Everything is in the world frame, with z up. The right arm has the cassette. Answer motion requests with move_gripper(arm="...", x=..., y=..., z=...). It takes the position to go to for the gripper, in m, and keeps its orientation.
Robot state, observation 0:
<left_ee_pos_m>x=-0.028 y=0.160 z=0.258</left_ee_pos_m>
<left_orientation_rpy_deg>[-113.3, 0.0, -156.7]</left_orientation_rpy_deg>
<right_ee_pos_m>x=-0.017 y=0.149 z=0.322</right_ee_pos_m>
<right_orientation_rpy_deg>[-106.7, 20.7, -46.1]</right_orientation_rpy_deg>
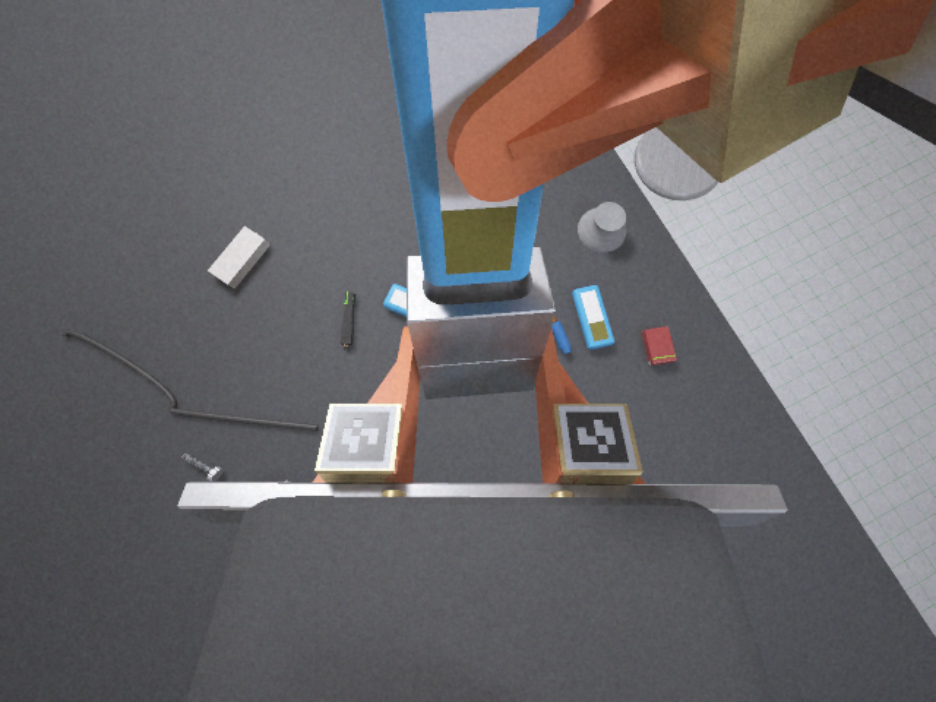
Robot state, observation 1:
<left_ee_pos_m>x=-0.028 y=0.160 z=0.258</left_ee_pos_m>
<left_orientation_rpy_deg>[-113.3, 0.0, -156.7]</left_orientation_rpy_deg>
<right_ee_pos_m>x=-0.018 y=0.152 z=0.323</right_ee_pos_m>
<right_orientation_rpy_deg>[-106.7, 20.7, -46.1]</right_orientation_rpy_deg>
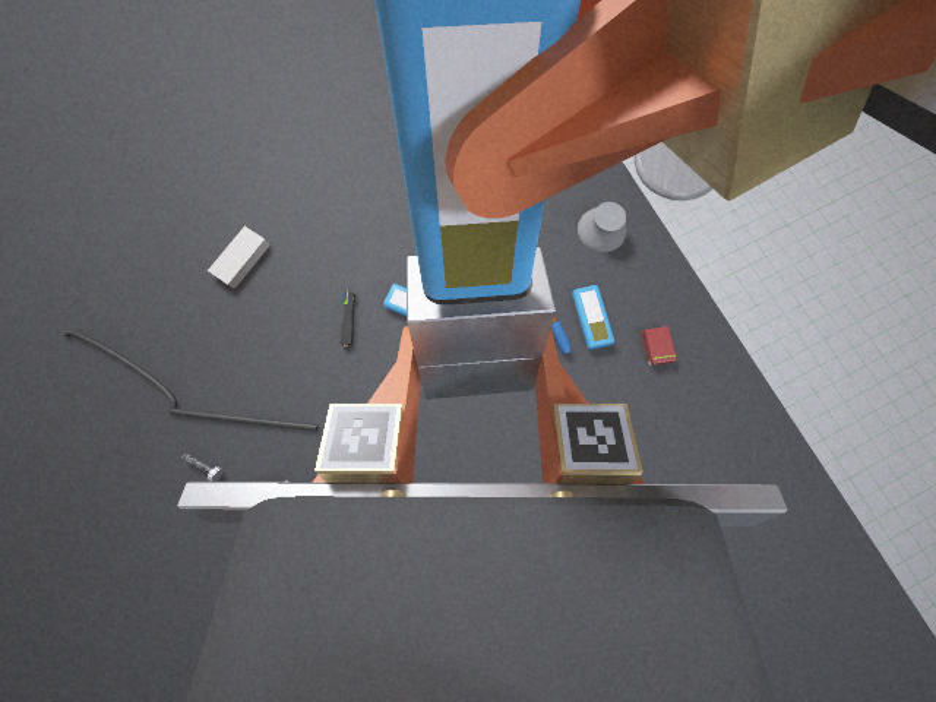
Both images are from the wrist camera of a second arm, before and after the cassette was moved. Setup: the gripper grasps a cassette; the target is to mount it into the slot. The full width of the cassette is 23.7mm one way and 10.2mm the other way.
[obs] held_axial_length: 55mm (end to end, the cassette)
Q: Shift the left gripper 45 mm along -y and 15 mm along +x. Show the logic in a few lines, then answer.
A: Now at x=-0.028 y=0.160 z=0.258
Move by x=0.015 y=-0.045 z=0.000
x: -0.028 + 0.015 = -0.013
y: 0.160 - 0.045 = 0.115
z: 0.258 + 0.000 = 0.258
So: move_gripper(arm="left", x=-0.013, y=0.115, z=0.258)

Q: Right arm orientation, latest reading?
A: [-106.7, 20.7, -46.1]
